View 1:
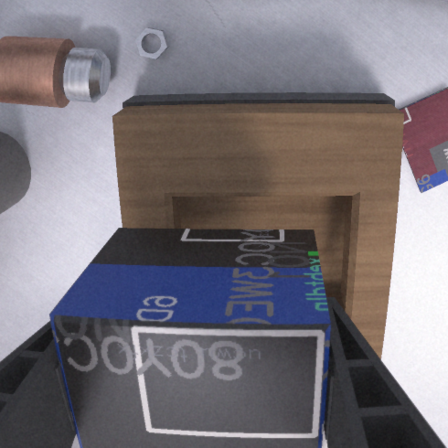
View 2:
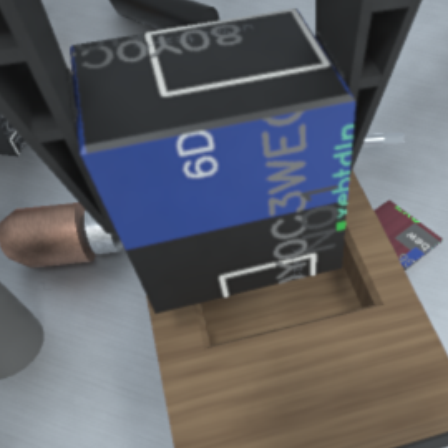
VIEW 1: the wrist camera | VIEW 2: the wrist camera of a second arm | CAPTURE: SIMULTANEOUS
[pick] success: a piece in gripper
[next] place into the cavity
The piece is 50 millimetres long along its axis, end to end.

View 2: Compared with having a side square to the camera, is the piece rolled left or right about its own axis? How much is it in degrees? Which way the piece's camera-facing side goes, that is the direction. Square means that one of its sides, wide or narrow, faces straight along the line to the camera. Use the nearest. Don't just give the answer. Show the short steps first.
Across its leading end, its midline runs from (150, 263) to (317, 224)
Square to the camera, that would run from (149, 258) to (319, 230)
So it's rolled about 5° right
Final answer: Right, 5°
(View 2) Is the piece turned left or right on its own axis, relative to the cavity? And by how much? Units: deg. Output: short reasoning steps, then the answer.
Across its leading end, its midline runs from (150, 263) to (317, 224)
Matched to the cavity, that would run from (150, 263) to (317, 224)
So it's rolled about 0°
Final answer: 0°
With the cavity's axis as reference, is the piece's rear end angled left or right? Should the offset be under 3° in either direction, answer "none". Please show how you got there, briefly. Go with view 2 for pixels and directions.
Leading end at (235, 243)
50 mm back along its center line: (203, 70)
If it were straight, that would be at (211, 75)
The difference has a component of 7.7 px left
At about 4.92 px/mm, that's 7.7 / 4.92 = 1.6 mm
Its rear end leans asin(1.6 / 50) = 2° that way, so its leading end points right
Final answer: none
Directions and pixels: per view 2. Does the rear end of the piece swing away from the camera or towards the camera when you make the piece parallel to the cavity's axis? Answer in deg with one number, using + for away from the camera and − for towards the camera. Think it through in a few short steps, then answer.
Leading end at (235, 243)
50 mm back along its center line: (203, 70)
If it were straight, that would be at (211, 75)
The difference has a component of 5.8 px away from the camera
At about 2.86 px/mm, that's 5.8 / 2.86 = 2.0 mm
Its rear end leans asin(2.0 / 50) = 2° that way, so its leading end points towards the camera
Final answer: -2
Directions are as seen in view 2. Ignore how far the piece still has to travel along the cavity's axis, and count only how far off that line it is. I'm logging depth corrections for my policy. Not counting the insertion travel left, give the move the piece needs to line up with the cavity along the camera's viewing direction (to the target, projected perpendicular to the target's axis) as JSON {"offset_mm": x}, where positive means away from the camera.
{"offset_mm": 3.2}
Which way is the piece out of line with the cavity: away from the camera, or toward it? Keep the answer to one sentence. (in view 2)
It is out of line toward the camera.
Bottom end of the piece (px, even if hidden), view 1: (217, 292)
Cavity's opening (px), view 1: (262, 260)
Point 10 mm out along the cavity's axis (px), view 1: (262, 275)
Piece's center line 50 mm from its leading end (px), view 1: (190, 406)
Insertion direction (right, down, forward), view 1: [0.01, -0.31, 0.95]
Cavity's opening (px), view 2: (277, 272)
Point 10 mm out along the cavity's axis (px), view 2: (277, 252)
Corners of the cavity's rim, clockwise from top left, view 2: (185, 245), (335, 213), (375, 301), (209, 342)
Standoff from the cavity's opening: 18.6 mm
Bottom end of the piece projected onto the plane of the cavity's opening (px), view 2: (241, 282)
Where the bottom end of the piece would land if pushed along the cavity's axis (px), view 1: (222, 262)
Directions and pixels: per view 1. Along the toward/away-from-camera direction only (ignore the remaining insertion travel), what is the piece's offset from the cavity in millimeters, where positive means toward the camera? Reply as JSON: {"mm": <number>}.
{"mm": -2.2}
